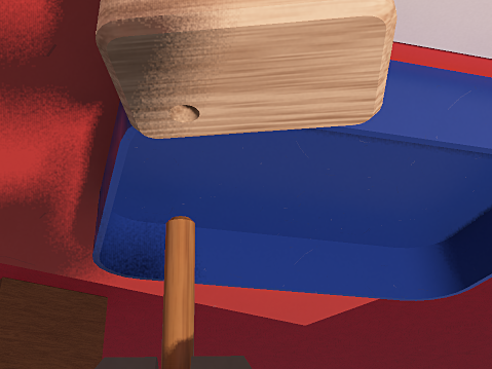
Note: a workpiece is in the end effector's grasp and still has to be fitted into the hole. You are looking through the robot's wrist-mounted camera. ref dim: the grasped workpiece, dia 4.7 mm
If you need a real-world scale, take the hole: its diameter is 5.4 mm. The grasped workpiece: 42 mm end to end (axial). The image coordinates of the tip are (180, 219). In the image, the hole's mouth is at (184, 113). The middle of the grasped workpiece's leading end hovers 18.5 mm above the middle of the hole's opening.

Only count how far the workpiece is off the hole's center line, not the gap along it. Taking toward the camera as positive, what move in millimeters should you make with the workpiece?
3.1 mm

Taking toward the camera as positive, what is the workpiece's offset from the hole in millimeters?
-3.1 mm

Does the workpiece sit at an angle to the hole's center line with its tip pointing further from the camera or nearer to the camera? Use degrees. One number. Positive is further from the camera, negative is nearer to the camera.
-5.6

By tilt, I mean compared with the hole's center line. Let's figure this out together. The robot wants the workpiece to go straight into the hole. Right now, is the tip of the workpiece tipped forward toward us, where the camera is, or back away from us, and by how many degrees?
Forward toward us, 5.6 degrees.

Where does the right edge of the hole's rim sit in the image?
(199, 114)

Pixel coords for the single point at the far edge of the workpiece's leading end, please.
(180, 222)

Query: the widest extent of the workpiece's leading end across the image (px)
19

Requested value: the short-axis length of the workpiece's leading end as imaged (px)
6

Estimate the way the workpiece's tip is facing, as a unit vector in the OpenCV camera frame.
[-0.01, -0.88, 0.47]

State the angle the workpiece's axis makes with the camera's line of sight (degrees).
70.7

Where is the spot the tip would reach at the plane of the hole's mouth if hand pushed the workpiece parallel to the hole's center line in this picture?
(183, 123)
